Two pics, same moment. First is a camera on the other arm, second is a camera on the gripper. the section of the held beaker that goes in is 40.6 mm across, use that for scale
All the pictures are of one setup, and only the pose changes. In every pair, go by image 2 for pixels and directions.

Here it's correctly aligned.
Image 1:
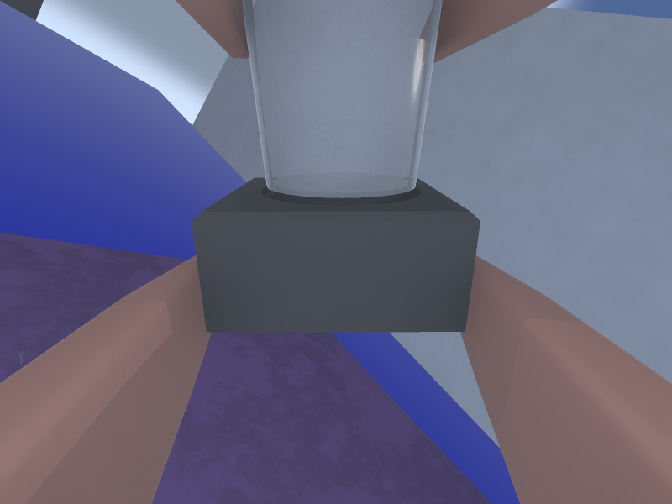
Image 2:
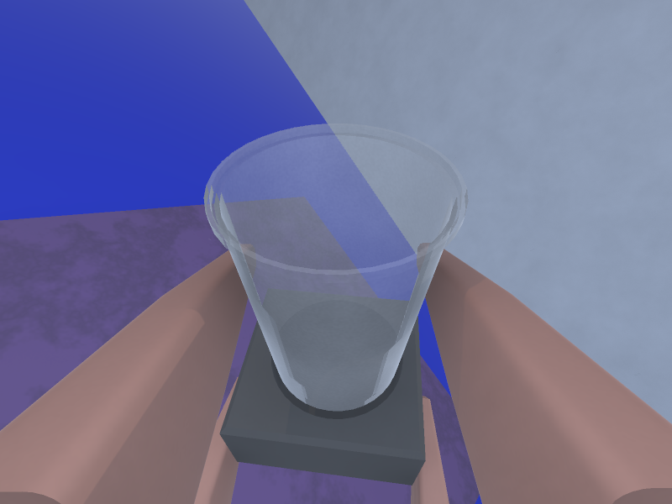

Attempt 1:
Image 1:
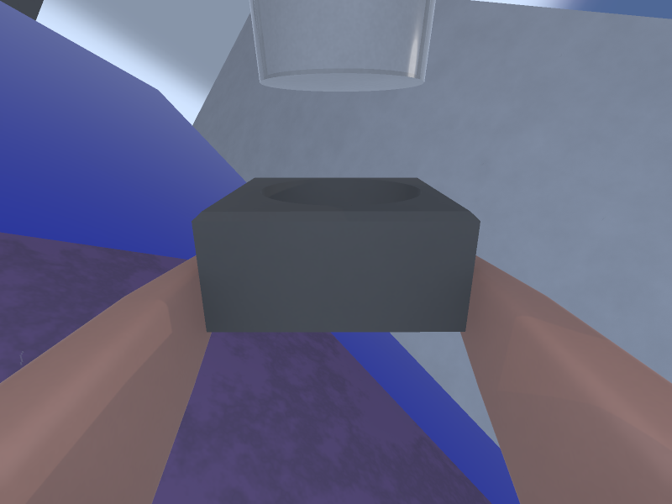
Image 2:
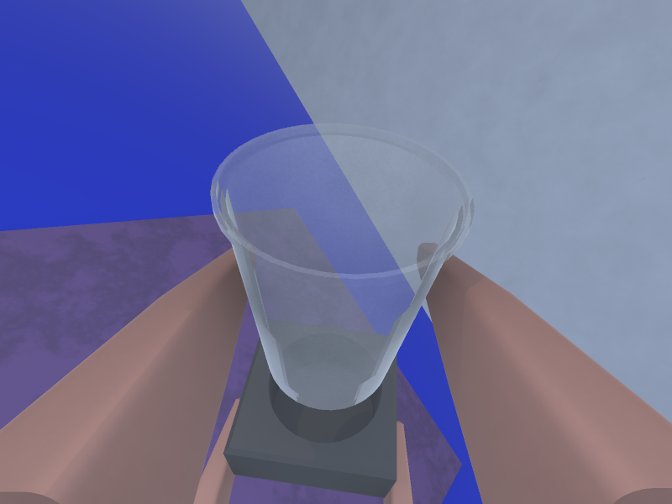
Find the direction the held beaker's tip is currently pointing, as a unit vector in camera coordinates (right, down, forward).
[-0.06, 0.71, 0.70]
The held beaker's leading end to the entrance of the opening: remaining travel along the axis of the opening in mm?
26.6 mm

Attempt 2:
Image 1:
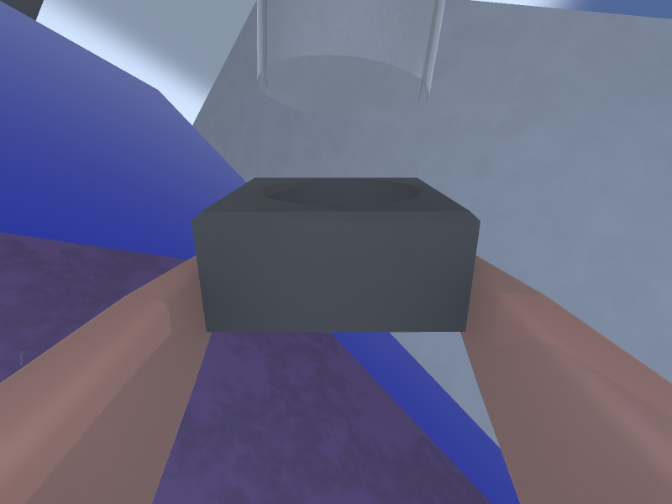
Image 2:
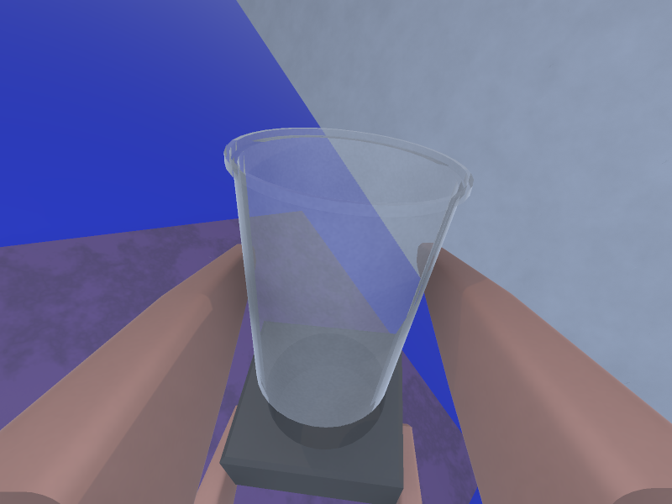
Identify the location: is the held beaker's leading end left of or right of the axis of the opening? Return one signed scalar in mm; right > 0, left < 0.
-0.8
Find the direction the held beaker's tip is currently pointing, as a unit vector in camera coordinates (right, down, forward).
[-0.11, 0.86, 0.51]
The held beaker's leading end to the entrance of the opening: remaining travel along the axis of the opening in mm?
24.0 mm

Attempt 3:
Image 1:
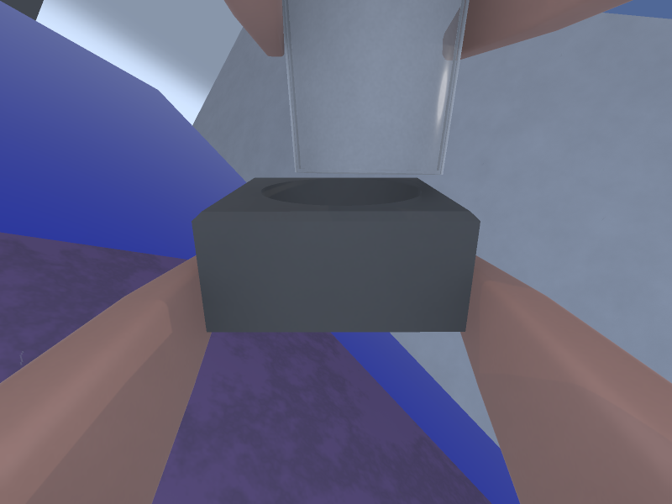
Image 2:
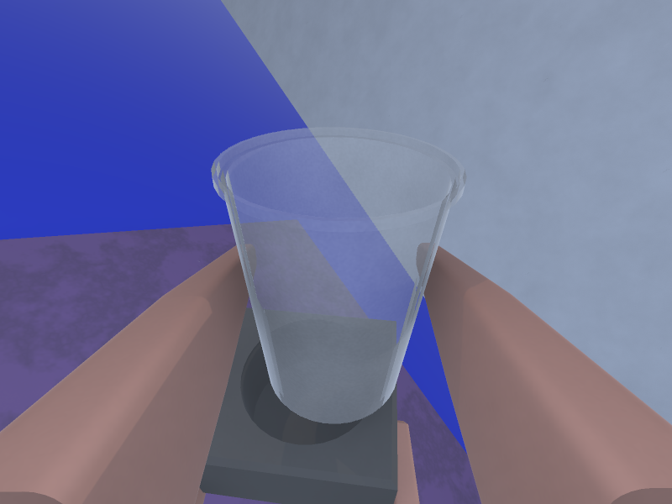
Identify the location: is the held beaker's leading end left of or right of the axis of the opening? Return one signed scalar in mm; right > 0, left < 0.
7.8
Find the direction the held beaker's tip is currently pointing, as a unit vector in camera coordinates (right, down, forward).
[-0.02, 0.83, 0.56]
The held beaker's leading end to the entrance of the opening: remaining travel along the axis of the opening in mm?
4.2 mm
